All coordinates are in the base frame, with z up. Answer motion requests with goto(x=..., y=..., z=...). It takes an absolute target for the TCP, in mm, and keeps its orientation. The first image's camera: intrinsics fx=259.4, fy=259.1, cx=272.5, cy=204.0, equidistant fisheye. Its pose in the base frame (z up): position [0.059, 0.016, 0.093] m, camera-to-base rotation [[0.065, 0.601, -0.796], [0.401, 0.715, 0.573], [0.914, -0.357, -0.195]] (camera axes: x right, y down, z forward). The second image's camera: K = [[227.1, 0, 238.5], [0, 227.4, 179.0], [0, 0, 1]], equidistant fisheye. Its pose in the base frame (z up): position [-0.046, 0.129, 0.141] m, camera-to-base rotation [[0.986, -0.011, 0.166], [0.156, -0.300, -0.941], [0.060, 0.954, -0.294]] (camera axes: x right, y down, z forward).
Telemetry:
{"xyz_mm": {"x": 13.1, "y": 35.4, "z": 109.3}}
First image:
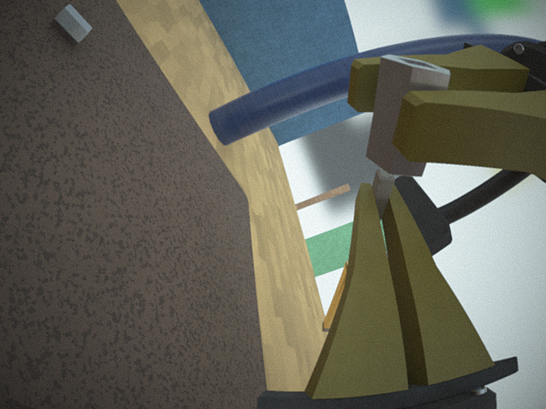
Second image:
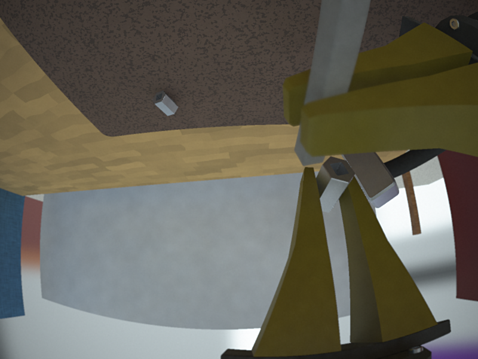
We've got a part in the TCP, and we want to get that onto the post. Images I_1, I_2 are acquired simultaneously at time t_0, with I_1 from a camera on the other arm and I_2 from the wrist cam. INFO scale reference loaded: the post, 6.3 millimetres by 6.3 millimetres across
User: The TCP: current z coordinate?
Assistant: 109.3 mm
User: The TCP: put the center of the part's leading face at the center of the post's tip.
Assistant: goto(x=-15.5, y=60.5, z=115.5)
